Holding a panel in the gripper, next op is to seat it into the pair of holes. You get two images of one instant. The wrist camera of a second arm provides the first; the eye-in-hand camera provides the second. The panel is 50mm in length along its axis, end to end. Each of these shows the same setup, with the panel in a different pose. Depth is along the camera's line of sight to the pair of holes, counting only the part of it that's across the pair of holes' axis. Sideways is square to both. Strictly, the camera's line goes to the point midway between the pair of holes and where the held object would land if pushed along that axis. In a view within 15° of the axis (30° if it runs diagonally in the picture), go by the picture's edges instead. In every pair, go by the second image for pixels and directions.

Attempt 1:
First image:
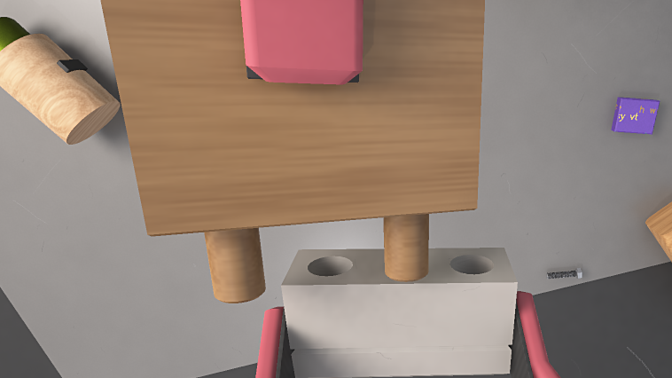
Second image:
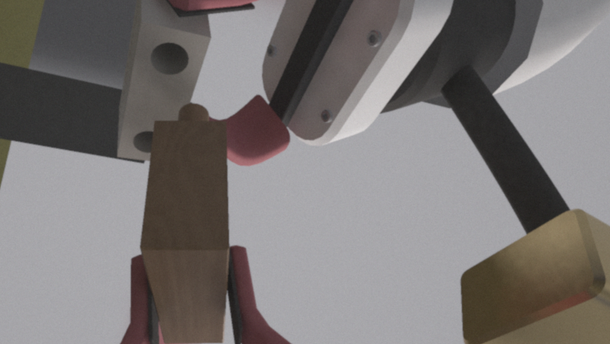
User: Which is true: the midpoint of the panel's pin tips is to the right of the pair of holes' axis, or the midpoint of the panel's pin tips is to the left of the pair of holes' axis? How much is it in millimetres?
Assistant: 10 mm right
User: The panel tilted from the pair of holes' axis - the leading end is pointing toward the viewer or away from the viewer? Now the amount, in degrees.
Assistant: 1.7 deg away
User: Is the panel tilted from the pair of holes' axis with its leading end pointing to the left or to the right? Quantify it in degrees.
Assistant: 5.1 deg right
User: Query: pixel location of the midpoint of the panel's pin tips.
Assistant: (195, 152)
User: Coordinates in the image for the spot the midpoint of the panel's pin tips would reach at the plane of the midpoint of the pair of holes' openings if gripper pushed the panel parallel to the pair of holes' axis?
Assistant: (194, 144)
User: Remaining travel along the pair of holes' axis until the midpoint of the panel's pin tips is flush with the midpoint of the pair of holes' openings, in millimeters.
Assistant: 3 mm

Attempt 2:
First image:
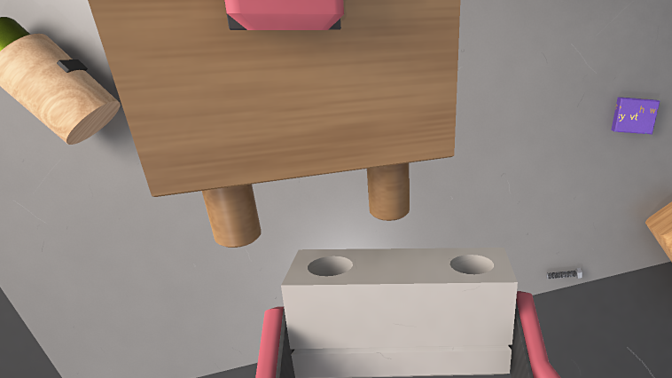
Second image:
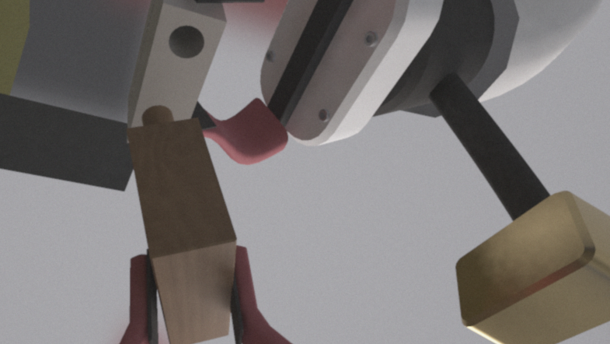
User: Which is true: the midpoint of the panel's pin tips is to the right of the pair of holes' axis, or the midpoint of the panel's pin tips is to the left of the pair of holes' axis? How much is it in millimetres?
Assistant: 4 mm left
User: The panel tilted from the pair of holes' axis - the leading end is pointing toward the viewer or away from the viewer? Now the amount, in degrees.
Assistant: 2.0 deg toward
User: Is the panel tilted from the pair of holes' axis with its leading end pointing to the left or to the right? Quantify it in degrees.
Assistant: 7.5 deg left
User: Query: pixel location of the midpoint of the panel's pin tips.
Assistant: (162, 154)
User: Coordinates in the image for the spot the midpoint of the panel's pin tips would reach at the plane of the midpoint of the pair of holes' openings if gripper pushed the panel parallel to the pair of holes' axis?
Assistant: (160, 132)
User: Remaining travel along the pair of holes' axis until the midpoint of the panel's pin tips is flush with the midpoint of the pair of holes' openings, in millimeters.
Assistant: 10 mm

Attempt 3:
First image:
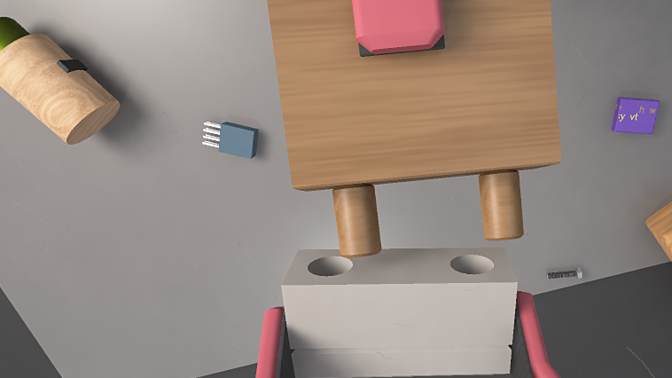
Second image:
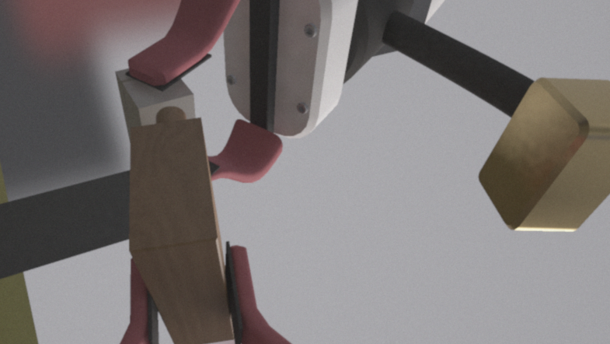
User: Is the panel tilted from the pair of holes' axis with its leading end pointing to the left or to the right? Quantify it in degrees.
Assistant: 19.9 deg right
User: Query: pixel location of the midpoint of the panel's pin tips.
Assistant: (180, 155)
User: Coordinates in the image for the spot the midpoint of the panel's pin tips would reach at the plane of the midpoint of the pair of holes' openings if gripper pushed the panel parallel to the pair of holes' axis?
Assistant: (174, 147)
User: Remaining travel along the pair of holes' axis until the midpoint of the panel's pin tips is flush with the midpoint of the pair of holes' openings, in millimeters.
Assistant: 4 mm
